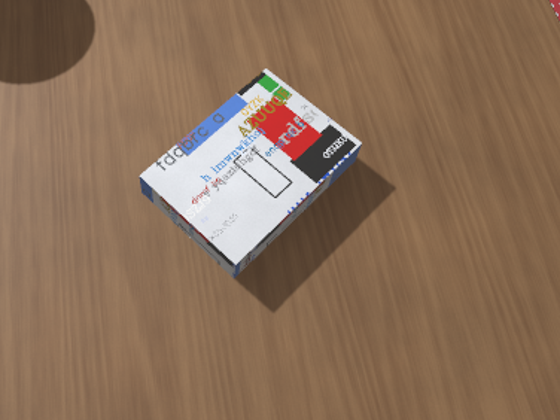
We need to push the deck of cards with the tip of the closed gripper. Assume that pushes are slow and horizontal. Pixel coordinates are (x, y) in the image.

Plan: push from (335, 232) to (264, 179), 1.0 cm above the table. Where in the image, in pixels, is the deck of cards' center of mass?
(250, 168)

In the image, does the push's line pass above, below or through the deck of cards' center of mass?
Through it

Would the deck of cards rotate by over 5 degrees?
No.
